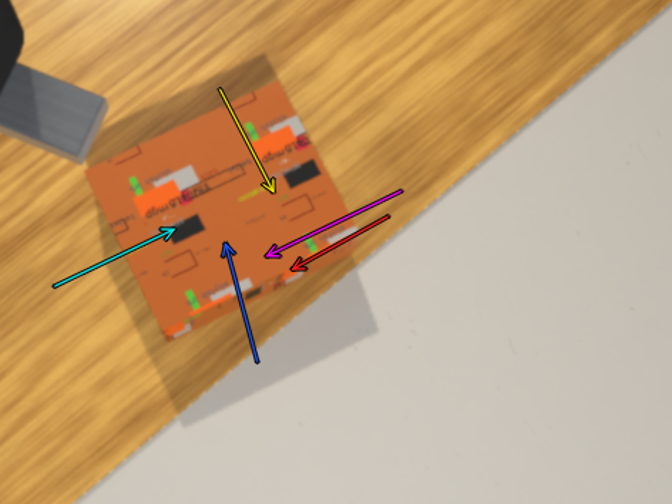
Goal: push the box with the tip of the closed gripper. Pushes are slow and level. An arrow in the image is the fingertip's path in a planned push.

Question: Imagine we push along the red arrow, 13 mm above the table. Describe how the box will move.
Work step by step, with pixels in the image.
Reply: The push goes from (388, 216) to (292, 269).
In the image, it goes mostly left.
The center of mass is at (222, 213).
The push's line passes below the center of mass.
Pushing left, below the center of mass, turns it clockwise.
Answer: It slides, and turns clockwise by about 25° (seen from above).
